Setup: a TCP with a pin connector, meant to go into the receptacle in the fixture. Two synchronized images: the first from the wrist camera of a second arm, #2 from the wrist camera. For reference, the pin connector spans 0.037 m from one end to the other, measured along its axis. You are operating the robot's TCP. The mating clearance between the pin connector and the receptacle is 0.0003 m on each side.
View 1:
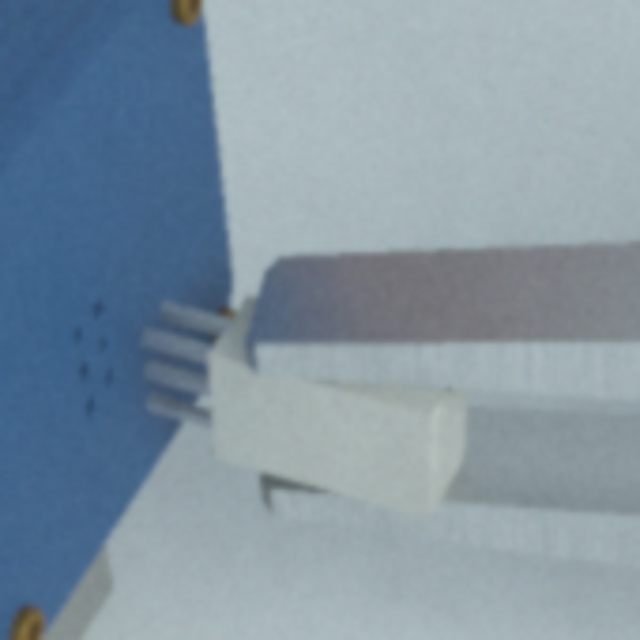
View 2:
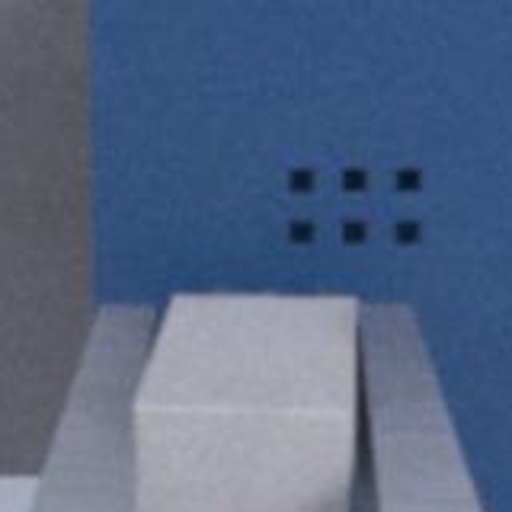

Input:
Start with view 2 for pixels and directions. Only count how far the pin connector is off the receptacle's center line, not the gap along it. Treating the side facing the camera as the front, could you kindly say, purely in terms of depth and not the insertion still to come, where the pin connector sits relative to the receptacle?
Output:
Behind it

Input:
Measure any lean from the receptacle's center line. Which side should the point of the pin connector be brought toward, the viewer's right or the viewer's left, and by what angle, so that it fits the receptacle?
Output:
The viewer's left, 4°

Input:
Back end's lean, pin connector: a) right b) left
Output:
b

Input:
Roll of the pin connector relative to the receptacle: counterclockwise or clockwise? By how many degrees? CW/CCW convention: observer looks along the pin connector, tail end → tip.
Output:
0 degrees
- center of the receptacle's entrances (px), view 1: [96, 358]
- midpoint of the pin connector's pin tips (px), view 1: [155, 356]
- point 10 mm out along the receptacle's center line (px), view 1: [175, 375]
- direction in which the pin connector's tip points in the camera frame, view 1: [-0.92, -0.29, 0.27]
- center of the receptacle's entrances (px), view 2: [354, 208]
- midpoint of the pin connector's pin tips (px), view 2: [271, 322]
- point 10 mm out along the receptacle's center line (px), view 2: [360, 236]
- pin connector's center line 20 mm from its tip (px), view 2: [257, 397]
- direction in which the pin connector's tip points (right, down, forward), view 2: [0.03, -0.16, 0.99]
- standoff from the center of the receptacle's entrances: 2 mm
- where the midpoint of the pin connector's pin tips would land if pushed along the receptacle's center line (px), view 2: [271, 317]
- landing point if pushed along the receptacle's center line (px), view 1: [144, 353]

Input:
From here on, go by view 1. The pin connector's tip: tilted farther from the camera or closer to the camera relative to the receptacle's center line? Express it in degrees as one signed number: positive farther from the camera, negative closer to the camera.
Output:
-2

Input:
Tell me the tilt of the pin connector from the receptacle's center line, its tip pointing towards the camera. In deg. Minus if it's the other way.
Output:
2
